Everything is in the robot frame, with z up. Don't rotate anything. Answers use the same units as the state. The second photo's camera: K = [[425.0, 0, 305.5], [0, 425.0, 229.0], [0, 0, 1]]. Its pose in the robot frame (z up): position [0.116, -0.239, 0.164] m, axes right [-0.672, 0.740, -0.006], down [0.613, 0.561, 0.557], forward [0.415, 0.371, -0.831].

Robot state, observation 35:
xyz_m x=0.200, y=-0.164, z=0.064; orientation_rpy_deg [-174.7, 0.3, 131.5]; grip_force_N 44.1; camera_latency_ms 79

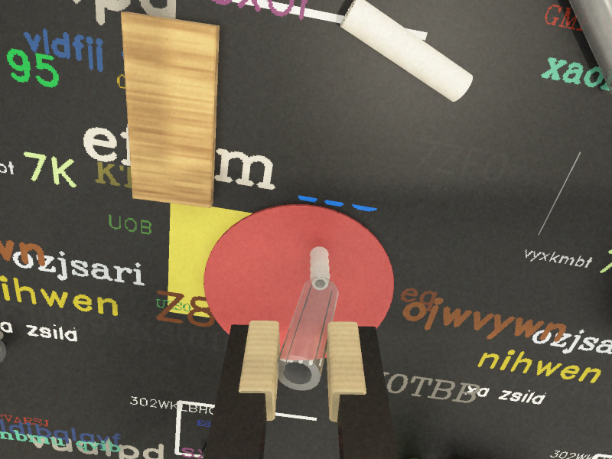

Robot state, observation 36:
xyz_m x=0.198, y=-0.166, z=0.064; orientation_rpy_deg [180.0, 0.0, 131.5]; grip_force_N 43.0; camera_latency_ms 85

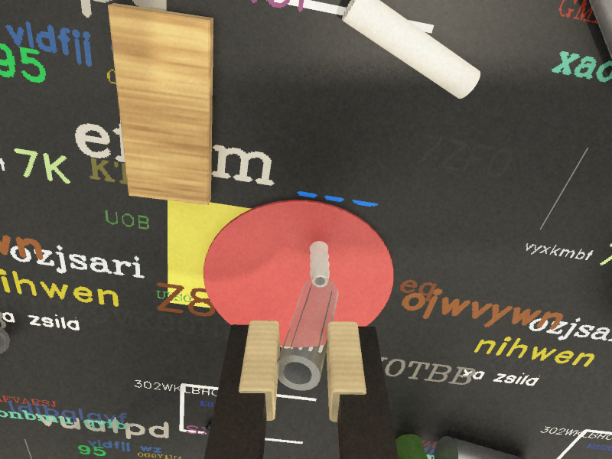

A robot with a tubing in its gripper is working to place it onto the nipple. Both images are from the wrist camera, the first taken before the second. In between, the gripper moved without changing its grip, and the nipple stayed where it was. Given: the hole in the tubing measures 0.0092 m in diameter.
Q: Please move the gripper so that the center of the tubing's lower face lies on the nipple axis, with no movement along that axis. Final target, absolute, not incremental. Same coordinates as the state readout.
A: x=0.201, y=-0.163, z=0.064
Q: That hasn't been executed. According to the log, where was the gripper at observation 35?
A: x=0.200, y=-0.164, z=0.064
